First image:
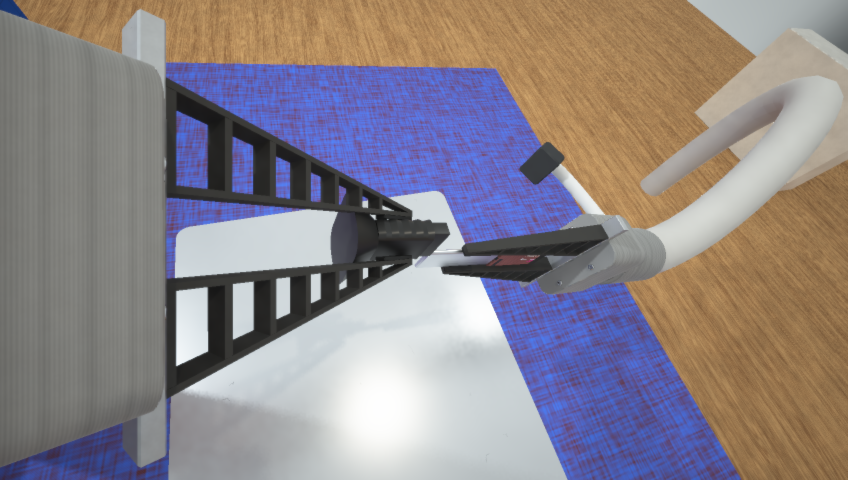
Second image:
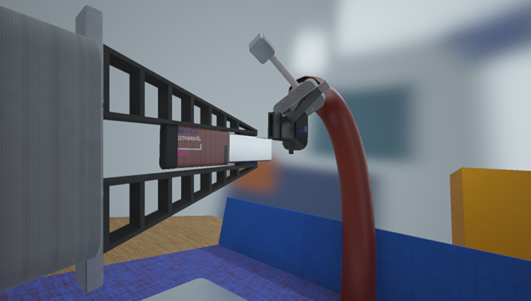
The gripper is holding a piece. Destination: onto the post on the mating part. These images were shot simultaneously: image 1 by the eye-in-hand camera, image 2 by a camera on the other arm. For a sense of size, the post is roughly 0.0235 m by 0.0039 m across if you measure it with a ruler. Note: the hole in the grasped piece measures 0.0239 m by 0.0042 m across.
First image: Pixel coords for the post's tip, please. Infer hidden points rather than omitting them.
(421, 259)

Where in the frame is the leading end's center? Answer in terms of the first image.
(437, 240)

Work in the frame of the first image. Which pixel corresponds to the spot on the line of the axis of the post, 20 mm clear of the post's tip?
(394, 260)

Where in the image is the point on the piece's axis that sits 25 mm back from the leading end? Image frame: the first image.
(401, 240)

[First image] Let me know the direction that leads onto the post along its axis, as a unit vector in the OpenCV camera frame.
[0.88, 0.00, 0.47]

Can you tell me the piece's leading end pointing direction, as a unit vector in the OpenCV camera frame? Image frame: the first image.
[0.88, 0.00, 0.47]

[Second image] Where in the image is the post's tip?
(270, 149)

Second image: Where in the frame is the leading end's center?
(271, 125)

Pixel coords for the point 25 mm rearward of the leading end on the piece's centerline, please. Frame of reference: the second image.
(282, 127)

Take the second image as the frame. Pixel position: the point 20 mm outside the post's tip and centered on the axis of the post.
(279, 150)

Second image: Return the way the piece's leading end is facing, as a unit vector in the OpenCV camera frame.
[-0.56, -0.02, -0.83]

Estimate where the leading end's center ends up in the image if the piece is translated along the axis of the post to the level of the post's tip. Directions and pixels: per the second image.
(270, 124)

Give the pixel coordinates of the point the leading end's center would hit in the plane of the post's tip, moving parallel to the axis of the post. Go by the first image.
(438, 240)

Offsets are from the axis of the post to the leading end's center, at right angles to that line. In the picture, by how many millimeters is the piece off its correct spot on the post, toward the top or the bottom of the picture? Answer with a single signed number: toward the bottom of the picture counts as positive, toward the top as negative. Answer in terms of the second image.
-26 mm

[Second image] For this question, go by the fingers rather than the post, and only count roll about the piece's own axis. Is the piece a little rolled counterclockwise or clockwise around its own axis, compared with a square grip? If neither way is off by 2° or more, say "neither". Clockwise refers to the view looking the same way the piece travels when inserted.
counterclockwise

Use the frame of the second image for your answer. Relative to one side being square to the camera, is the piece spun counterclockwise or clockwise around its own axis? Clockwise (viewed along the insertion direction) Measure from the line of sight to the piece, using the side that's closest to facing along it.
clockwise

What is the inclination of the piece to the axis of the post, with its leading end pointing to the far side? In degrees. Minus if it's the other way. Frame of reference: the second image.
0
